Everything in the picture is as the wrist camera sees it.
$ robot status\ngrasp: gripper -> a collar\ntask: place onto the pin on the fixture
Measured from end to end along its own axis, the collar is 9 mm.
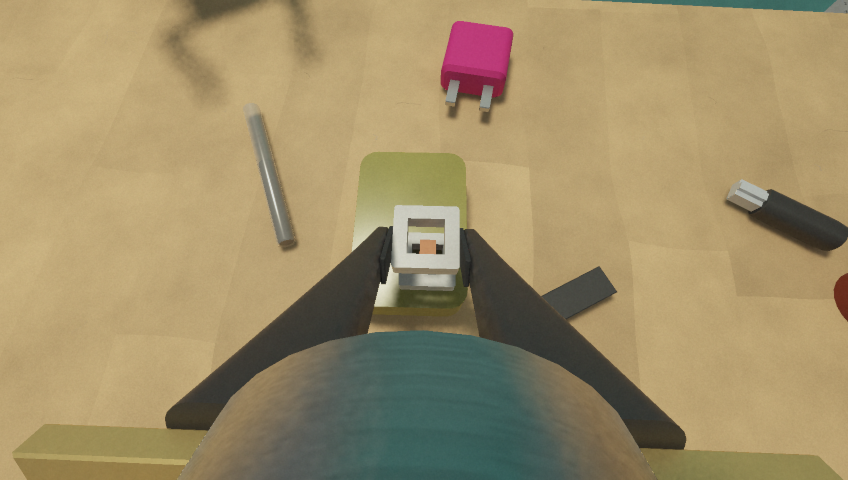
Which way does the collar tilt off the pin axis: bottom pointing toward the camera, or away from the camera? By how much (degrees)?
0°

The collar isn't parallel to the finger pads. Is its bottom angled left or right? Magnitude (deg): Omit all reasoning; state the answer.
0°

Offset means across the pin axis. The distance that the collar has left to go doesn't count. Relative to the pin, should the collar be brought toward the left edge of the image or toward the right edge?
It should be brought toward the right edge.

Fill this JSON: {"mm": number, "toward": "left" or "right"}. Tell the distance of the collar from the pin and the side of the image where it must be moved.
{"mm": 1, "toward": "right"}

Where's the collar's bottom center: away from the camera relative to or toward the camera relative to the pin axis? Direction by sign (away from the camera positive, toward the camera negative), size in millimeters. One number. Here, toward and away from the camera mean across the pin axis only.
0
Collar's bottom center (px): [425, 243]
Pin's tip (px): [427, 247]
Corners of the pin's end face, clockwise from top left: [420, 239], [436, 239], [435, 255], [419, 254]
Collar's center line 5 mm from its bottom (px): [425, 239]
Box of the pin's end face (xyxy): [419, 239, 436, 255]
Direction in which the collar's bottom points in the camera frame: [0.01, 0.34, 0.94]
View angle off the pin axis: 19°
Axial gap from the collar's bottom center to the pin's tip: 4 mm
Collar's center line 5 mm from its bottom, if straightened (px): [425, 239]
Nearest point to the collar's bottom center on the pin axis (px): [428, 243]
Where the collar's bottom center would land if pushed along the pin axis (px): [425, 247]
